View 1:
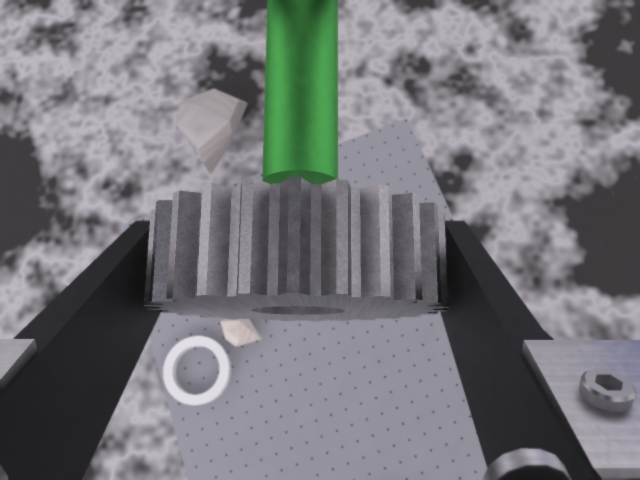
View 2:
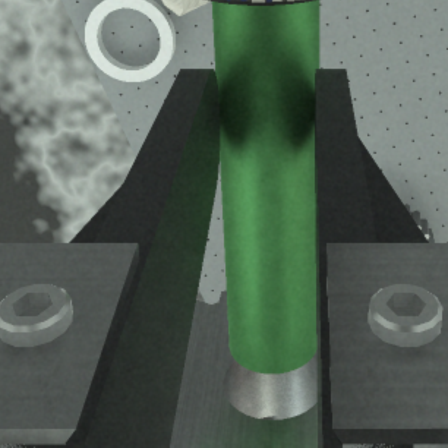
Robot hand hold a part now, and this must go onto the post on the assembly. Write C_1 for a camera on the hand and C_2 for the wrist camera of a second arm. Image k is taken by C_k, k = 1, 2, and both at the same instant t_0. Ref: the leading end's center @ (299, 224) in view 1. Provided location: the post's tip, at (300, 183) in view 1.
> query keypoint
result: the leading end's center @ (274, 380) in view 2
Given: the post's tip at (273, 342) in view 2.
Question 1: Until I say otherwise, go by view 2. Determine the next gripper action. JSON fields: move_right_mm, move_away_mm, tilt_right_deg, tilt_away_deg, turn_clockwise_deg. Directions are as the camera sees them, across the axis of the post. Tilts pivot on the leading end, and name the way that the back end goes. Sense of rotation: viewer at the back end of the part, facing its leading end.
{"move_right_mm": 0.0, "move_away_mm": 0.0, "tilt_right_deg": 0, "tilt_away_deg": 0, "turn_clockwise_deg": 0}
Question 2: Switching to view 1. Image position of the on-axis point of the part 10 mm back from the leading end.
(298, 282)
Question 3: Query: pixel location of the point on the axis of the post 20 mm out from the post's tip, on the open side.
(298, 298)
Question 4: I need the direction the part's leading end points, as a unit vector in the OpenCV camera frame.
[0.00, -0.98, 0.21]
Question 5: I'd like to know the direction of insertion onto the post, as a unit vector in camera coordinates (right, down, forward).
[0.00, -0.98, 0.21]
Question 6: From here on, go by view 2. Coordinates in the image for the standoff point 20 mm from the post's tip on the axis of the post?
(276, 443)
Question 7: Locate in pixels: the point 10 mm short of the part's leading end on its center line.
(275, 430)
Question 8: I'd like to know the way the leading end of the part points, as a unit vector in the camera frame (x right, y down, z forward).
[0.00, -0.92, -0.40]
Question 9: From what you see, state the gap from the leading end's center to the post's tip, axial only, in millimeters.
7.3 mm
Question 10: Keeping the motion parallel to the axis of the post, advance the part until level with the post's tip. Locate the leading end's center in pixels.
(273, 342)
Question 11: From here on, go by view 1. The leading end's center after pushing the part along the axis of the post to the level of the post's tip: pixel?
(300, 183)
